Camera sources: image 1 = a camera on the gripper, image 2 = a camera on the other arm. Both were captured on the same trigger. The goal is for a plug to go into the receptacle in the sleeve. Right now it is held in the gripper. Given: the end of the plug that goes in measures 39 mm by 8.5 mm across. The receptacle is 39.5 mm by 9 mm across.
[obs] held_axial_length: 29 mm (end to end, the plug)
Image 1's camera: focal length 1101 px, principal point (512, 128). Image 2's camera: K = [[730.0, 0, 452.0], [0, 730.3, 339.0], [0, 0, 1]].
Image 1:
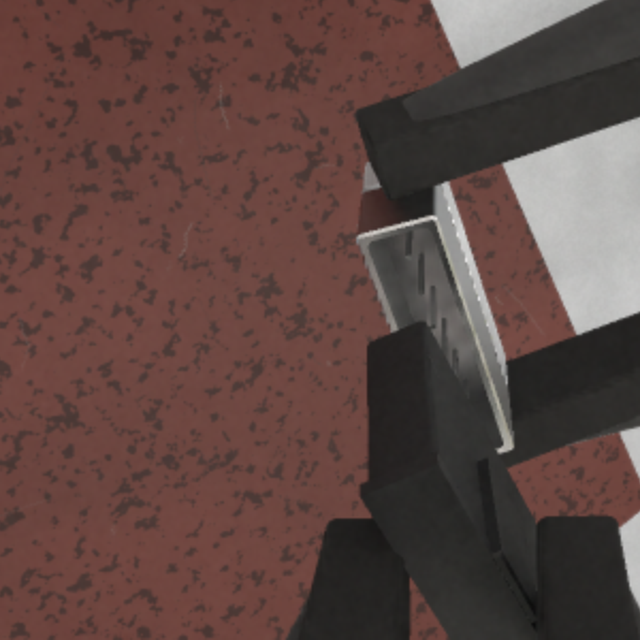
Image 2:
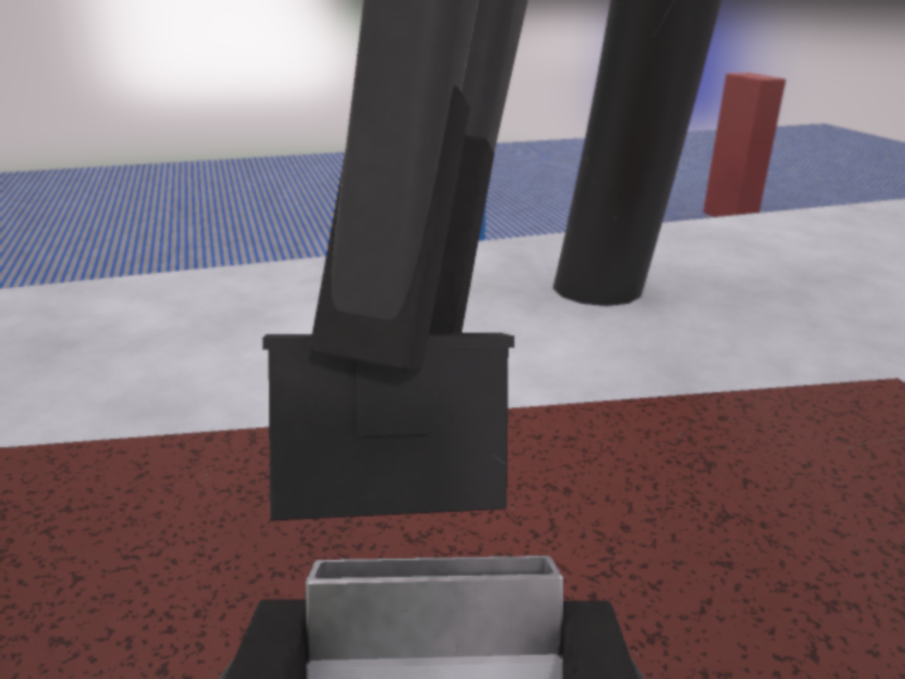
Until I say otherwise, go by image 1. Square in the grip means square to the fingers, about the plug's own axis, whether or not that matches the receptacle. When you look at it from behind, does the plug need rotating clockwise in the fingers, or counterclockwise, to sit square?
clockwise
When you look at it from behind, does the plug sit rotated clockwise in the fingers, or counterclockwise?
counterclockwise
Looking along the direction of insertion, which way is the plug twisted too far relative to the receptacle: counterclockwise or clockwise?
counterclockwise
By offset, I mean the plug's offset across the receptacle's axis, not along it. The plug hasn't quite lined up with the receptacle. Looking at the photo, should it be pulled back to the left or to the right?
It should be pulled back to the left.
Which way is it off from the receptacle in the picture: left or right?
Right
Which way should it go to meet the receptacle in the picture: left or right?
Left
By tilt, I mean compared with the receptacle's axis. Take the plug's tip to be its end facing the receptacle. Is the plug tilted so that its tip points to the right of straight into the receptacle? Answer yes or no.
no
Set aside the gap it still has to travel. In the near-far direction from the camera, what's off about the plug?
It's too far from the camera.
